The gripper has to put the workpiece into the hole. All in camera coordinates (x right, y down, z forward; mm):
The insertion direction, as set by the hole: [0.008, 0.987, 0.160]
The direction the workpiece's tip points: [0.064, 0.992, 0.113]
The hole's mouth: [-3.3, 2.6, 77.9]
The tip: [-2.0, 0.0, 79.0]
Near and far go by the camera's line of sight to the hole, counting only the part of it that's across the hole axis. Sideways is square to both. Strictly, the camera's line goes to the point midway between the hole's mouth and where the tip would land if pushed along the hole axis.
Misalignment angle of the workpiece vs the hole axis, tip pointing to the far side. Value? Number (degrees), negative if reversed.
-3

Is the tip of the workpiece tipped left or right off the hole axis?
Right

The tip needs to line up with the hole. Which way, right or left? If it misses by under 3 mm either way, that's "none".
none

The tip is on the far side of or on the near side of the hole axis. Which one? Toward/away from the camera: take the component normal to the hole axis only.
Far side
